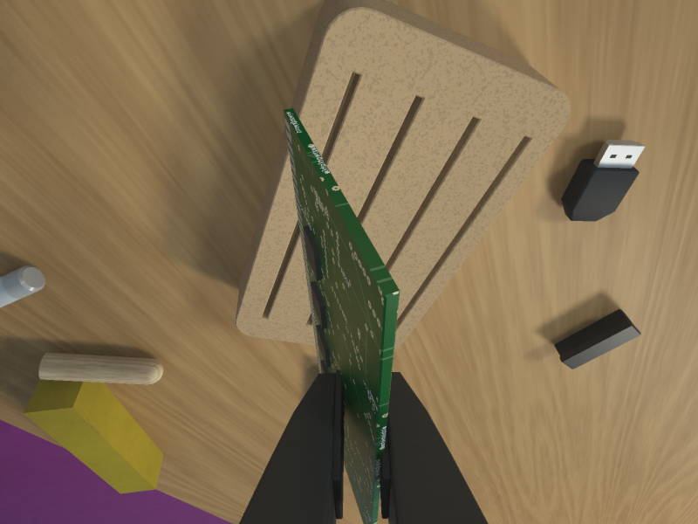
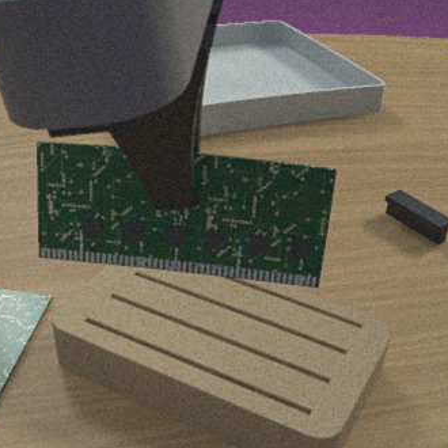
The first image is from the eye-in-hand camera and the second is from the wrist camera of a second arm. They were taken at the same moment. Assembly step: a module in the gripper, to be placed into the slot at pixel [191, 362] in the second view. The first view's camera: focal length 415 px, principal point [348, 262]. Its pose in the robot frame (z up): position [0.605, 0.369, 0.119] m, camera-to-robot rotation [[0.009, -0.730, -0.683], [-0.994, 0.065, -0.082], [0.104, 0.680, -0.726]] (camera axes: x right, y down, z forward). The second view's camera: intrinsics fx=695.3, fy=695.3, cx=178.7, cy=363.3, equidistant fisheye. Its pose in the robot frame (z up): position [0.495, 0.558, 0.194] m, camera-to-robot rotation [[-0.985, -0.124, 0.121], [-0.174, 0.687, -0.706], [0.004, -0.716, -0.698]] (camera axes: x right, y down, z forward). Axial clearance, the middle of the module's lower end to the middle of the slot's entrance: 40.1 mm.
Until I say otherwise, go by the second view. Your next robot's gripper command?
Swing the module's tail end 3° left and 13° towards the camera, pivoting on its leading end. Twist it 23° clockwise, as seen from its tail end. Move the module 6 mm right and 4 mm towards the camera. Then slide it straight in.
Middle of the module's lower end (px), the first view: [313, 303]
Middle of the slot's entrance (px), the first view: [300, 223]
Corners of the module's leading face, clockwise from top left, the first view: [284, 124], [294, 122], [327, 395], [322, 396]
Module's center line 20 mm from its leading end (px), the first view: [338, 372]
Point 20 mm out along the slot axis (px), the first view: [301, 266]
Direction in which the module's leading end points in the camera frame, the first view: [-0.33, -0.66, 0.68]
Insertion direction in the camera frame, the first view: [-0.10, -0.68, 0.73]
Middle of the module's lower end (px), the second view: [176, 270]
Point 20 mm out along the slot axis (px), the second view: [192, 322]
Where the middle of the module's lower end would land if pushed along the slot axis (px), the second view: [176, 355]
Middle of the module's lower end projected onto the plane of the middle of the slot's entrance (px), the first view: [307, 207]

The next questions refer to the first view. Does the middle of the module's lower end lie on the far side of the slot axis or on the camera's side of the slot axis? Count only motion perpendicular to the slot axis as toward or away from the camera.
Camera's side

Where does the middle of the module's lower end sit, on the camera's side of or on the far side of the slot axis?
Camera's side
